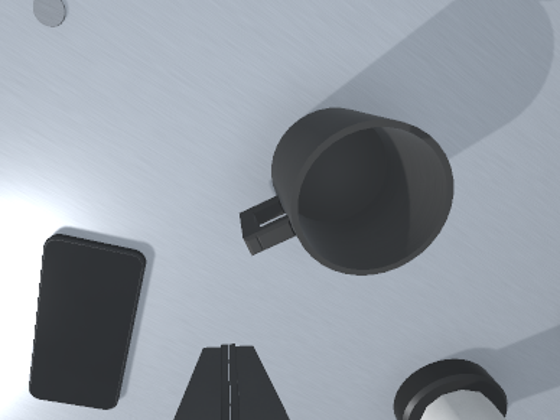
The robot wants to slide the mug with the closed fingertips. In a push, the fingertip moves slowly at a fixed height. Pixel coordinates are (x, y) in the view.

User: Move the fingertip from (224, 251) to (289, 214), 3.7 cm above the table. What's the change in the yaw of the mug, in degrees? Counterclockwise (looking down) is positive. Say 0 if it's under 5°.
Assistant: 0
